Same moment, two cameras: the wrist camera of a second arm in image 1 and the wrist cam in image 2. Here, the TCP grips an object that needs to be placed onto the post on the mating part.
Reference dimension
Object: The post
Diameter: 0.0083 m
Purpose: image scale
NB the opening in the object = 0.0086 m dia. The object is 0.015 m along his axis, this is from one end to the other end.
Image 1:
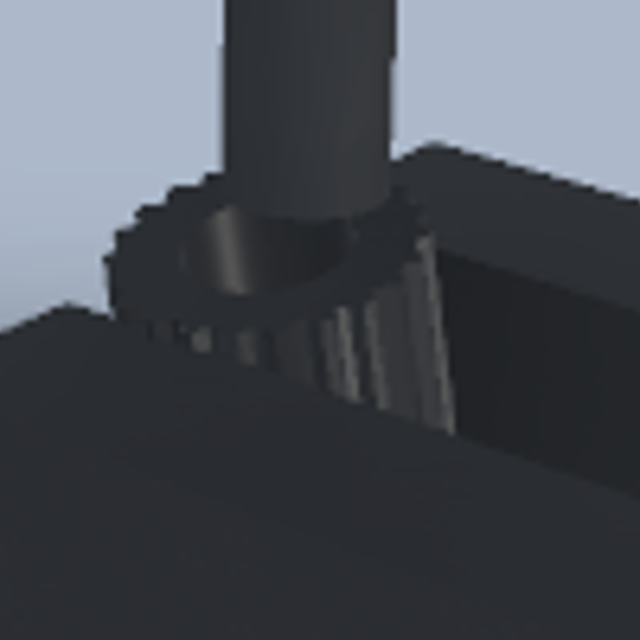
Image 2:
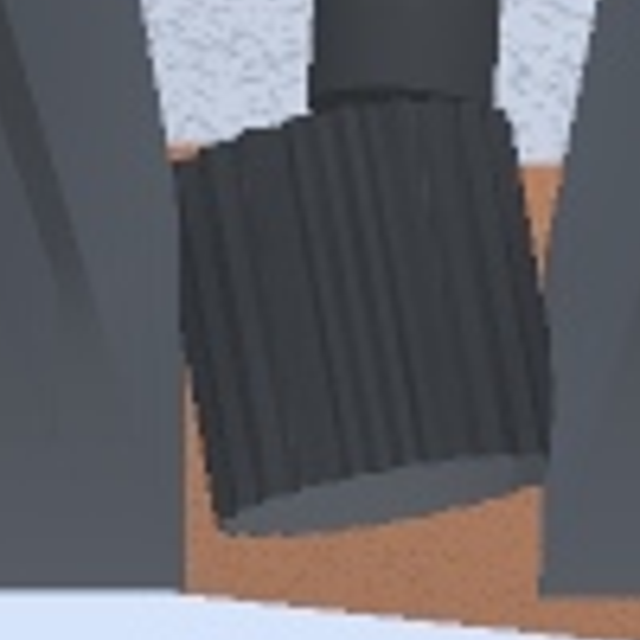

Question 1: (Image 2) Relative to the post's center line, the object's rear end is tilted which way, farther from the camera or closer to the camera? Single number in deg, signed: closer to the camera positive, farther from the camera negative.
0
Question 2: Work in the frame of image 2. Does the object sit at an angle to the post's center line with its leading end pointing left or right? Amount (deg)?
Left, 14°
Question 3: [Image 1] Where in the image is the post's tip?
x=304, y=190
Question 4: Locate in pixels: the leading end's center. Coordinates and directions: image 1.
x=266, y=244
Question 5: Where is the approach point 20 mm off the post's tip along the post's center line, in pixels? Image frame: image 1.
x=293, y=558
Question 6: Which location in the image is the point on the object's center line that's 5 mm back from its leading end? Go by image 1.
x=279, y=330
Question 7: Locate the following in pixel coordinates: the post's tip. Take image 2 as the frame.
x=400, y=113
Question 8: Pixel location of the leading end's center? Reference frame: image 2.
x=333, y=155
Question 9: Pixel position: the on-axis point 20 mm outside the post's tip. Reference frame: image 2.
x=370, y=566
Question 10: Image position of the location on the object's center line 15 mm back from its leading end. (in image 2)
x=393, y=491
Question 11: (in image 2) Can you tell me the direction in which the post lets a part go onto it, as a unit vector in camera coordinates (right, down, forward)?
[0.06, -1.00, -0.02]
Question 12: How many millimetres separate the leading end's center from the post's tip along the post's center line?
2.1 mm
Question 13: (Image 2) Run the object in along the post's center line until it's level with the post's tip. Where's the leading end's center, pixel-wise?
x=336, y=108
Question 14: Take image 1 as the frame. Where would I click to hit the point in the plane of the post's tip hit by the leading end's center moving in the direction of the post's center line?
x=267, y=204
